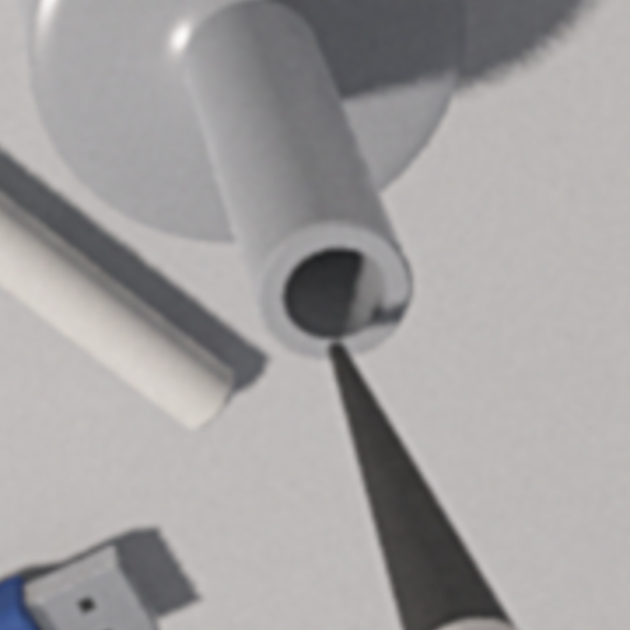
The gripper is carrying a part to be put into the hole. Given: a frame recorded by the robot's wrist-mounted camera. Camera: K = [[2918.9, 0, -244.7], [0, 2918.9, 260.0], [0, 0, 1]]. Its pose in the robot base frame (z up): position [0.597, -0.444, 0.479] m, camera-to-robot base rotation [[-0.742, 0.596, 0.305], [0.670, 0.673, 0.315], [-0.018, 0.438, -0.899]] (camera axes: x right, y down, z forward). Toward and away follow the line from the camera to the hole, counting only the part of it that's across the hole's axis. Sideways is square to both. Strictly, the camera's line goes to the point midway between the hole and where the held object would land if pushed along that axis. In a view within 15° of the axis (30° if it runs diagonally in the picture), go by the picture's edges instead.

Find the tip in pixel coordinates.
[336, 349]

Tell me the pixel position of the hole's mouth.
[334, 293]

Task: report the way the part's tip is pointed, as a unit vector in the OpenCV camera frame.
[0.00, -0.39, 0.92]

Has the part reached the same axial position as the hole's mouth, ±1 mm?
no

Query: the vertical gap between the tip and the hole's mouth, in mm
4.0 mm

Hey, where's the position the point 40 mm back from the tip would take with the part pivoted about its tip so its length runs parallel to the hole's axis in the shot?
[430, 620]

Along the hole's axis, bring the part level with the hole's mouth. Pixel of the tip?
[328, 326]

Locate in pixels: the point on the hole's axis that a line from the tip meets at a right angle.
[342, 315]

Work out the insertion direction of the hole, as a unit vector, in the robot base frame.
[0.00, 0.00, -1.00]

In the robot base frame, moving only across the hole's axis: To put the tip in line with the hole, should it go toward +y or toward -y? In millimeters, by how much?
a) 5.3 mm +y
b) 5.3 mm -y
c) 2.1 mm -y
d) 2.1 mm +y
c

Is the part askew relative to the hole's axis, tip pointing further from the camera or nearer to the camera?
further

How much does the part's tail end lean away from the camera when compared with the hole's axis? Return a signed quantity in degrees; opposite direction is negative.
-2

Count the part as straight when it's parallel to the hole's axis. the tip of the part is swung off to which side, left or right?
left

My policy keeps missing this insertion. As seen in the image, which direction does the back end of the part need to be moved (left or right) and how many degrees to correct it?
Left, 2 degrees

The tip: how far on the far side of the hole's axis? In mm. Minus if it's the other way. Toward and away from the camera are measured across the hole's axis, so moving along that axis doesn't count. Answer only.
+2.7

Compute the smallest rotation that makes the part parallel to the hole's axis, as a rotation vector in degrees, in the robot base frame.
[-2, 3, 0]
